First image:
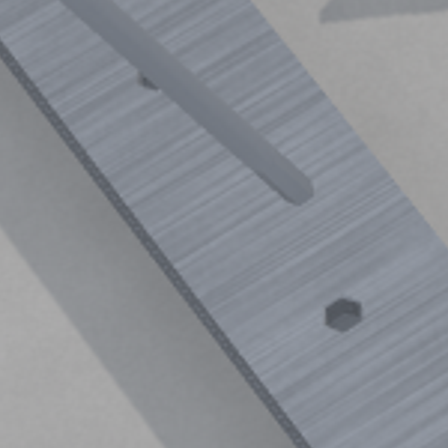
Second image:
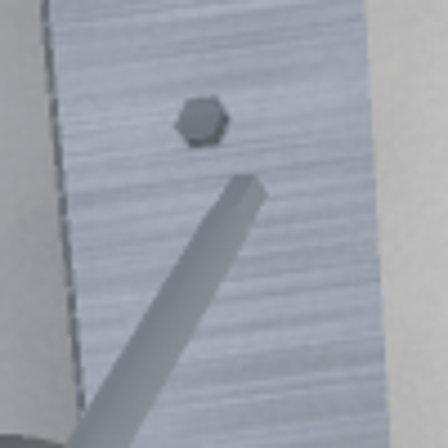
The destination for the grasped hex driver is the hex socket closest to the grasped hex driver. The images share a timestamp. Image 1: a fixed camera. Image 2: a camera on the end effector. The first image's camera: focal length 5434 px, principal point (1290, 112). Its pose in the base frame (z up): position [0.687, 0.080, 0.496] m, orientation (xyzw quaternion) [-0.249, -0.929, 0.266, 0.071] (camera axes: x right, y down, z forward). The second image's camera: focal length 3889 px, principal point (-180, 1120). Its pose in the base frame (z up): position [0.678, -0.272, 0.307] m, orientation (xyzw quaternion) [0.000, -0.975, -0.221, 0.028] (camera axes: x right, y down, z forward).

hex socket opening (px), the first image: (342, 313)
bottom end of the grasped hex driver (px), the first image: (300, 192)
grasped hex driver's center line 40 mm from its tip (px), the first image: (129, 39)
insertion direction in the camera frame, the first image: [0.00, 0.53, 0.85]
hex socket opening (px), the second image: (202, 123)
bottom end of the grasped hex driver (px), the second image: (245, 194)
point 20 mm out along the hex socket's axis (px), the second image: (242, 179)
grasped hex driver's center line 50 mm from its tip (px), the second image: (131, 388)
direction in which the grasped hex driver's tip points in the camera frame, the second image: [0.23, -0.44, 0.87]
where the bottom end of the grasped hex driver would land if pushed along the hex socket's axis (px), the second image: (195, 124)
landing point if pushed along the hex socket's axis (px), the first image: (337, 316)
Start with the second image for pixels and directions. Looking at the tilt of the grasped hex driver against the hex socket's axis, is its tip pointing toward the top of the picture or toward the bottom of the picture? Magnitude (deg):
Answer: up, 1.2°
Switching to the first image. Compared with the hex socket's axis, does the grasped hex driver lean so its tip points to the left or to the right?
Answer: right
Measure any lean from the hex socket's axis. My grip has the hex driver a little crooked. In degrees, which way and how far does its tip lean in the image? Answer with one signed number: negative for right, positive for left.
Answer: -15.9°
